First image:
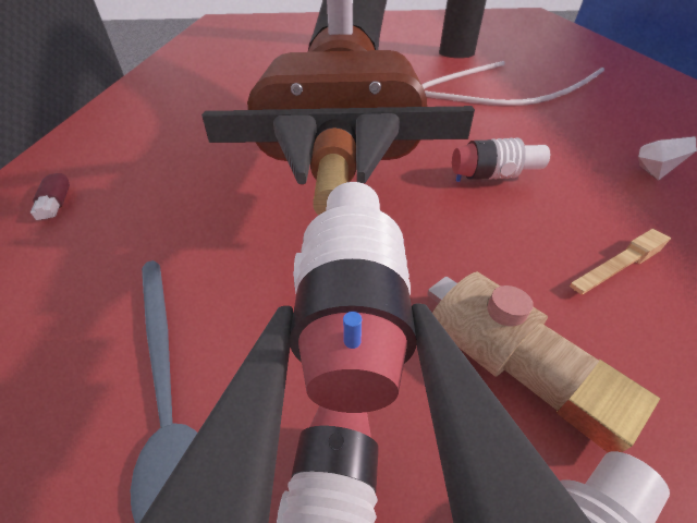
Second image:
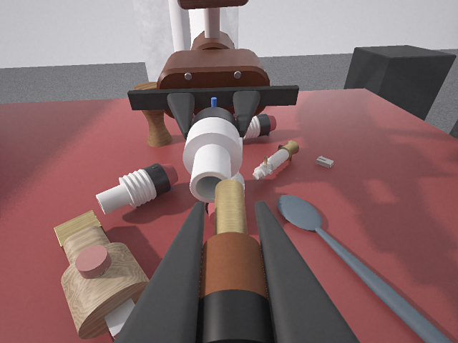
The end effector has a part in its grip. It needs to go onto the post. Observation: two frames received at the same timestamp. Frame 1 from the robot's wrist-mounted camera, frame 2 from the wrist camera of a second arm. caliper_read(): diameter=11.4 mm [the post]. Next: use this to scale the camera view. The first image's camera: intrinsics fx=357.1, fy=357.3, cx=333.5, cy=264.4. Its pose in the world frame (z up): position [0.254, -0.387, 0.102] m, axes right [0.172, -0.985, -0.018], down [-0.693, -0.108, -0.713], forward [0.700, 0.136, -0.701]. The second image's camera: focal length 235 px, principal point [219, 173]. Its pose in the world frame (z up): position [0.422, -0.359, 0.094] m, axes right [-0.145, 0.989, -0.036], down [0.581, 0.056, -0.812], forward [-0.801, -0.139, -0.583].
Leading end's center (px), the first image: [352, 204]
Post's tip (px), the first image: [330, 204]
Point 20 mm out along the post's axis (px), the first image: [326, 242]
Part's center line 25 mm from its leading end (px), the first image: [352, 256]
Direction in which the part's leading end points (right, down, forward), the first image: [0.04, -0.69, 0.72]
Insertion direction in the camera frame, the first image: [0.04, -0.66, 0.75]
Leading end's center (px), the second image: [210, 188]
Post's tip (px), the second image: [229, 189]
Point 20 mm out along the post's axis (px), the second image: [228, 160]
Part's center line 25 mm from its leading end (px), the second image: [212, 155]
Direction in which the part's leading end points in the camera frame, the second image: [-0.01, 0.59, -0.80]
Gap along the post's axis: 0.5 mm
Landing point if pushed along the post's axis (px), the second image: [210, 189]
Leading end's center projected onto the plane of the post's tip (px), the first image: [352, 203]
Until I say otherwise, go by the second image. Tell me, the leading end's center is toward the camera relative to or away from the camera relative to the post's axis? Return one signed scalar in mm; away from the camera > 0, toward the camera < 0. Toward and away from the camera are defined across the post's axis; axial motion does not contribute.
-0.2
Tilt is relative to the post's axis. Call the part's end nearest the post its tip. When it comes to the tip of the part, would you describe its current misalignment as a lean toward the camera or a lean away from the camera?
Toward
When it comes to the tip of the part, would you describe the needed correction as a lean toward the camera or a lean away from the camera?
Away
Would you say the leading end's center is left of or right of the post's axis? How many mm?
7.5 mm left
